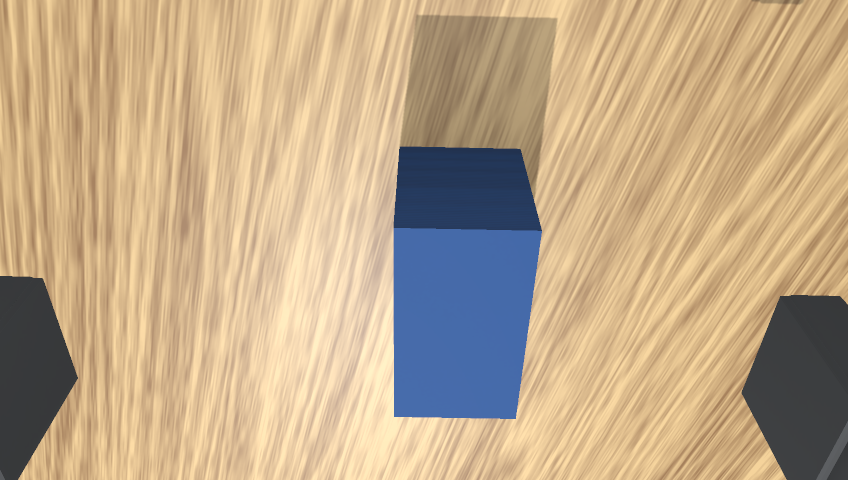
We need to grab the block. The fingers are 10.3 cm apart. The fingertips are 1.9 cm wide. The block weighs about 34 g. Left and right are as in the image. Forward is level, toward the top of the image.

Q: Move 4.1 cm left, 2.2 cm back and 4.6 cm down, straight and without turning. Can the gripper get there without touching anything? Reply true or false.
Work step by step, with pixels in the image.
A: Path of the gripper's tip: [412, 337] to [233, 274]
Height above the table: 5.4 cm to 0.8 cm
After 4.9 cm, a finger hits the block at [521, 370].
Answer: false

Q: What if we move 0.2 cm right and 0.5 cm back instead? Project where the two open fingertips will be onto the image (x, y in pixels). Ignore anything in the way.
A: [87, 355] and [764, 370]

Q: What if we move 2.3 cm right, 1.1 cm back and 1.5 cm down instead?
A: [249, 324] and [836, 338]

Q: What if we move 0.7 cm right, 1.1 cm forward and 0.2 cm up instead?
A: [84, 277] and [836, 295]

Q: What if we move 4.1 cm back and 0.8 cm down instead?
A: [143, 466] and [684, 477]
